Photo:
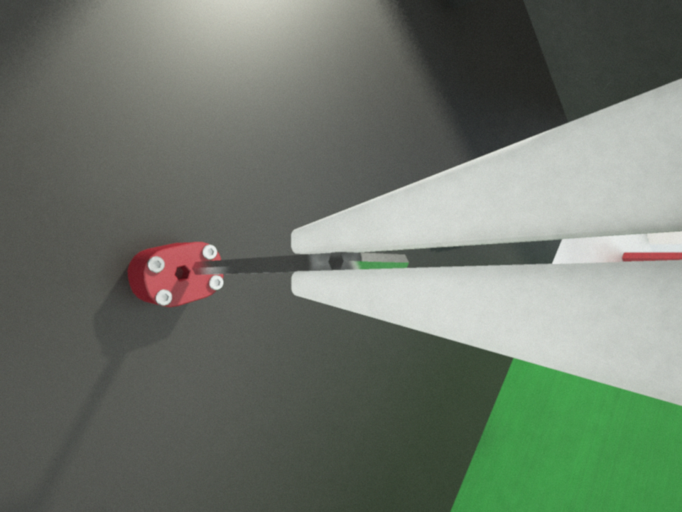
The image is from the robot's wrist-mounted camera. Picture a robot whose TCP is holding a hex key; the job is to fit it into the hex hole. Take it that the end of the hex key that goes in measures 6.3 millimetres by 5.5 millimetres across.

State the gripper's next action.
Tilt the hex key's tail end 3° toward the bottom of the picture and 5° toward the viewer, pivoting on its tip. Turn it 14° anticlockwise, as seen from its tail end. Shift the hex key 3 mm toward the bottom of the picture and 4 mm toward the viewer. Then guide it straight in.
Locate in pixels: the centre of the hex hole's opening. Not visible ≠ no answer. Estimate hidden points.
(182, 273)
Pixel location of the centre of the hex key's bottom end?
(198, 268)
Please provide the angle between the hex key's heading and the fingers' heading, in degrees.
0
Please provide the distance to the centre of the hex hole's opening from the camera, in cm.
20.4 cm
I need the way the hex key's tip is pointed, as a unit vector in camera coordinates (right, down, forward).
[-0.73, 0.04, 0.68]
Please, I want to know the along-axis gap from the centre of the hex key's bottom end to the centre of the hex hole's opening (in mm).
7
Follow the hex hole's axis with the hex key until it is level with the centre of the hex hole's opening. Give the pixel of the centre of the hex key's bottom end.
(191, 267)
